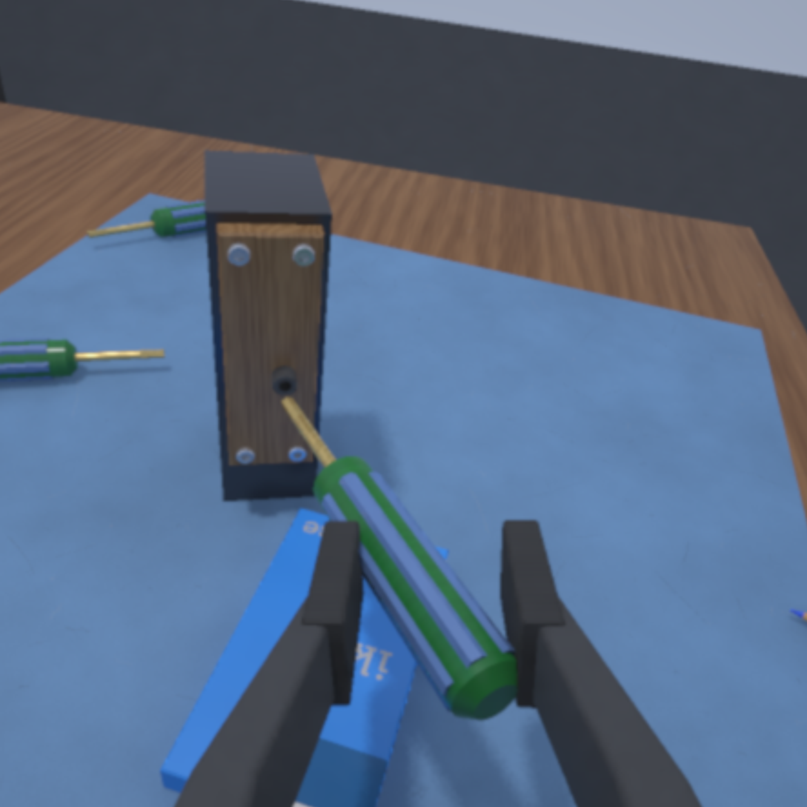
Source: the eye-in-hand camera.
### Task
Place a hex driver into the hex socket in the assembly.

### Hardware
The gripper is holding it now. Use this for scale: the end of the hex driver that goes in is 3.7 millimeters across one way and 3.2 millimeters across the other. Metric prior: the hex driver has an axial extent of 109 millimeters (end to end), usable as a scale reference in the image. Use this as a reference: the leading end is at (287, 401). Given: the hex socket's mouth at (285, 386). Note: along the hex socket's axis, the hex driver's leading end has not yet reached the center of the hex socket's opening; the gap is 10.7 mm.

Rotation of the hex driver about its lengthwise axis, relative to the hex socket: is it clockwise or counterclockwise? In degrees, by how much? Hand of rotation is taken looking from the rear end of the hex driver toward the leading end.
Unclear from this view: somewhere between 3° clockwise and 40° counterclockwise. A closer look or another angle would help.
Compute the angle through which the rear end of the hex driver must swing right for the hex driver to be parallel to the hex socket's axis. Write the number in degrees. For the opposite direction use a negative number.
-16
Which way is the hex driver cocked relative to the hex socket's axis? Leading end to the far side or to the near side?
Far side
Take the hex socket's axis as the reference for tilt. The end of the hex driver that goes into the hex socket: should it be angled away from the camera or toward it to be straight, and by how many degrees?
Toward the camera, 3°
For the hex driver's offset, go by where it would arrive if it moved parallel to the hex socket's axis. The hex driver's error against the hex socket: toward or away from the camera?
Toward
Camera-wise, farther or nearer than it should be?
Nearer
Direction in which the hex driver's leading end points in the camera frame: [-0.44, -0.57, 0.69]
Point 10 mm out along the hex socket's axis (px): (287, 406)
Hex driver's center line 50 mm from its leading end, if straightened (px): (304, 528)
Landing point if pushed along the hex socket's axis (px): (284, 380)
